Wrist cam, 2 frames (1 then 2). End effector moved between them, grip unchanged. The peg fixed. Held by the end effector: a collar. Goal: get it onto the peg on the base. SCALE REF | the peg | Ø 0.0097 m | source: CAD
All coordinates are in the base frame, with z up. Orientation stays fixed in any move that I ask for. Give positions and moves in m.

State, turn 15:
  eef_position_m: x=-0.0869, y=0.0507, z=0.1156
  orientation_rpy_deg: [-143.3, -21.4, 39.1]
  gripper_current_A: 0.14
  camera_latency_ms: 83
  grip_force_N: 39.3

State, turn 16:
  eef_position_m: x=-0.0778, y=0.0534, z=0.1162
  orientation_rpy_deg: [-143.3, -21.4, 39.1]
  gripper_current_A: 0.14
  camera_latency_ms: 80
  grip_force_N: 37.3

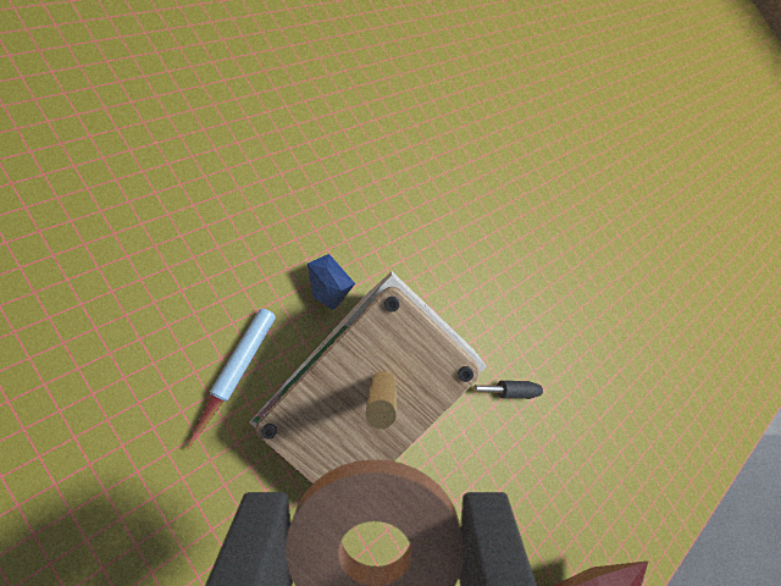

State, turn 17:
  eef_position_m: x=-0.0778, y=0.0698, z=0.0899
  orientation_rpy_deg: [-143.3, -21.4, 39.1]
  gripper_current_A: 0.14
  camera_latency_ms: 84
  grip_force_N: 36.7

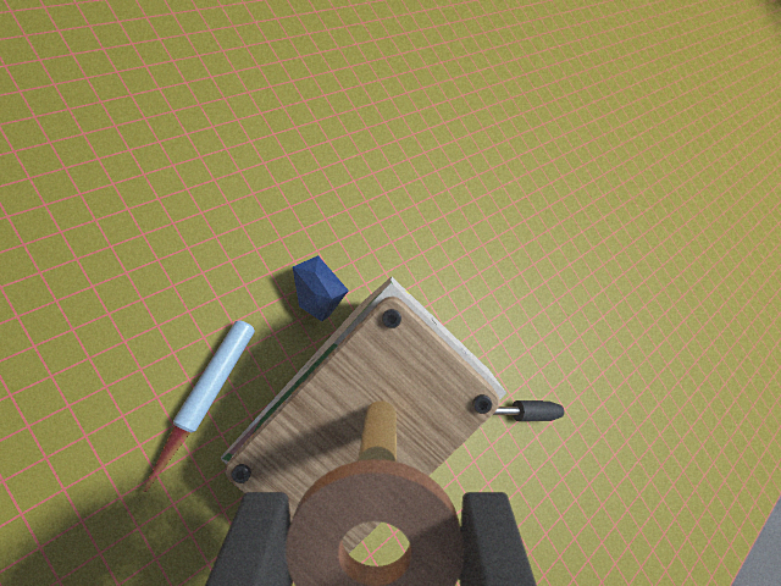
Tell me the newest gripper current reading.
0.14 A

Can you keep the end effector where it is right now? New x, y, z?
x=-0.0778, y=0.0698, z=0.0899
